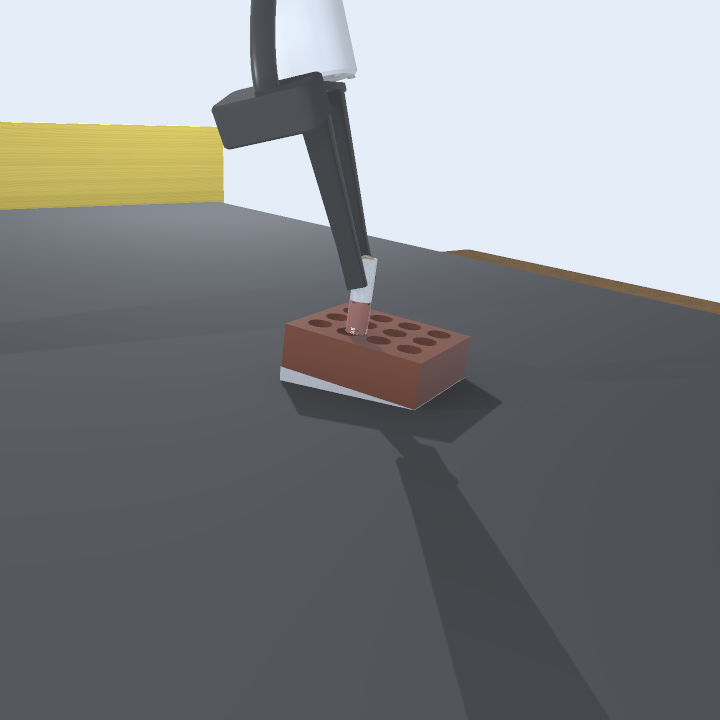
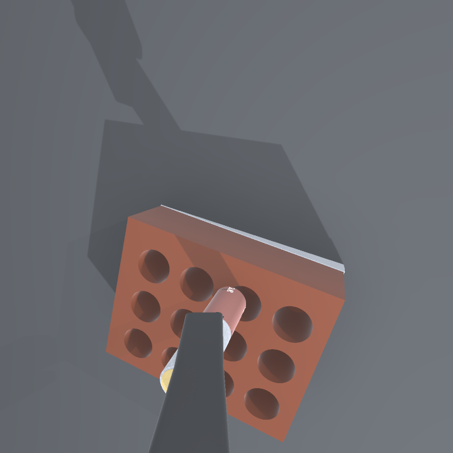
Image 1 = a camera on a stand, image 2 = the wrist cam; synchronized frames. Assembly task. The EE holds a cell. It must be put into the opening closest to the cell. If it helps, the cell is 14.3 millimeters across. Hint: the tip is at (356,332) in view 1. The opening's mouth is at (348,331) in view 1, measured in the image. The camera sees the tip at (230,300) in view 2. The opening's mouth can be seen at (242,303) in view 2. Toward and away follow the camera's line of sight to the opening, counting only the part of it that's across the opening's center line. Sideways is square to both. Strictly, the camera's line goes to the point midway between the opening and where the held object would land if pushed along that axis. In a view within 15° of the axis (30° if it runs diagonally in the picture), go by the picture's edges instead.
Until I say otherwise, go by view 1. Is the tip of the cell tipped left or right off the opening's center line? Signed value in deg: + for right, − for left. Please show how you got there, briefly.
Tip at (356,332)
50 mm back along its center line: (366,257)
If it were straight, that would be at (365,258)
The difference has a component of 1.5 px right
At about 1.56 px/mm, that's 1.5 / 1.56 = 1.0 mm
Its back end leans asin(1.0 / 50) = 1° that way, so its tip points left
Final answer: -1
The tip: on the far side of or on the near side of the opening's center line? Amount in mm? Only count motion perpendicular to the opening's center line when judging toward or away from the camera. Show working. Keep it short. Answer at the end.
View 1: tip at (356,332), opening at (348,331)
View 2: tip at (230,300), opening at (242,303)
Let g be the gap along the axis, d the offset away from view 1's camera, and s the offset to the right in view 1
s ≈ 4.8 mm
In view 1 it looks 0.0 mm out along the axis: 0.95 g + 0.3 d = 0.0
In view 2 it looks -5.1 mm across the axis (right is positive): 0.65 d - 0.76 s = -5.1
Solving: g = 0.7 mm, d = -2.2 mm
Final answer: near side, 2.2 mm
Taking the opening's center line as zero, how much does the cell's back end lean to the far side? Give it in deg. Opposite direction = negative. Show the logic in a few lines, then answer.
If it were straight, the cell would be seen about 72° from end-on
It's seen about 77° from end-on
Its back end leans 77 - 72 = 5° to the far side, so its tip points to the near side
Final answer: +5
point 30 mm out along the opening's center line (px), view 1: (354,288)
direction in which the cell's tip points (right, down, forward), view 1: [-0.14, 0.96, 0.25]
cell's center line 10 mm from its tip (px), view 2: (223,313)
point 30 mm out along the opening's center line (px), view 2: (219,342)
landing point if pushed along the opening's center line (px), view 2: (231,299)
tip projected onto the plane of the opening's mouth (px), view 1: (356,333)
